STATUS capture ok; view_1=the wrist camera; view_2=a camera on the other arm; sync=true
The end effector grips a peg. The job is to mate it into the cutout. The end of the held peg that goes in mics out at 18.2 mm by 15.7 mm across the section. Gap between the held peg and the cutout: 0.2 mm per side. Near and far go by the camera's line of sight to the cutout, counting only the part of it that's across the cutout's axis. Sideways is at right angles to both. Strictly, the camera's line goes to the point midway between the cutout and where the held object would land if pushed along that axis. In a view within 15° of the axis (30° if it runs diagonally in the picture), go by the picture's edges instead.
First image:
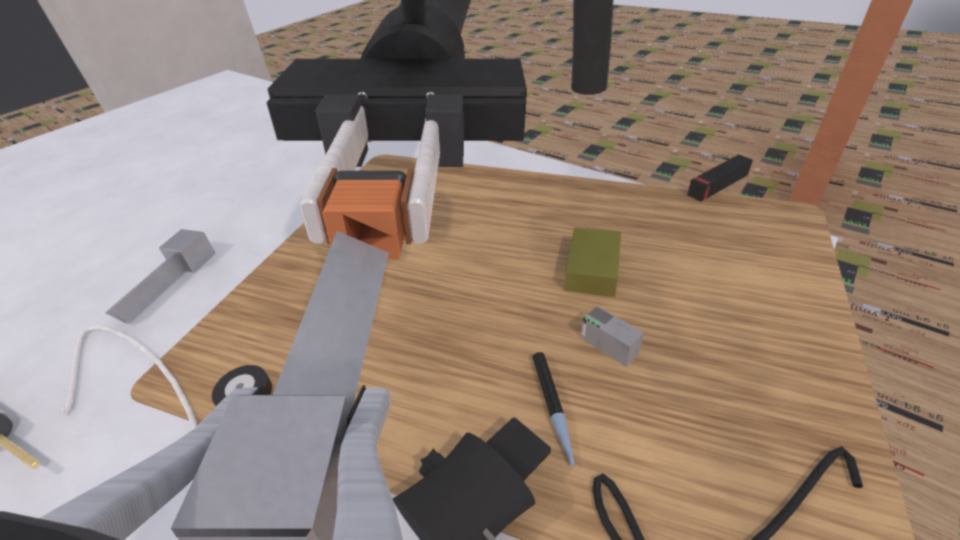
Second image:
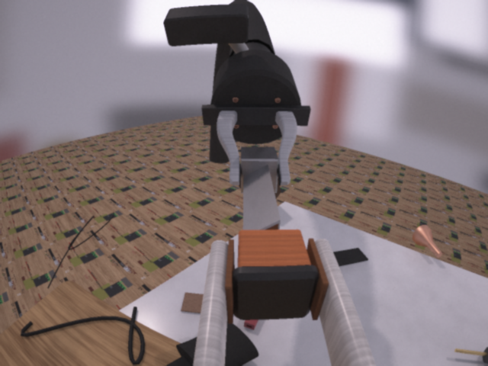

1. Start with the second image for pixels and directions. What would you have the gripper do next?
It's lined up and straight, so push it straight in.
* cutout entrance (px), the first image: (362, 236)
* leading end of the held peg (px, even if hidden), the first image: (358, 251)
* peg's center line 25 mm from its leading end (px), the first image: (341, 302)
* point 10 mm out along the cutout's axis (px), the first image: (357, 254)
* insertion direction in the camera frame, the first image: [0.00, -0.64, 0.77]
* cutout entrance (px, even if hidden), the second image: (268, 250)
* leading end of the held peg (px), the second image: (267, 238)
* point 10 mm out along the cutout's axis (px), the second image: (267, 236)
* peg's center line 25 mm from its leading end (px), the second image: (263, 208)
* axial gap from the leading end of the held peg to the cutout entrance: 0.0086 m
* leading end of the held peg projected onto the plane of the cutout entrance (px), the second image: (268, 250)
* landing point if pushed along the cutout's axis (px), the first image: (362, 236)
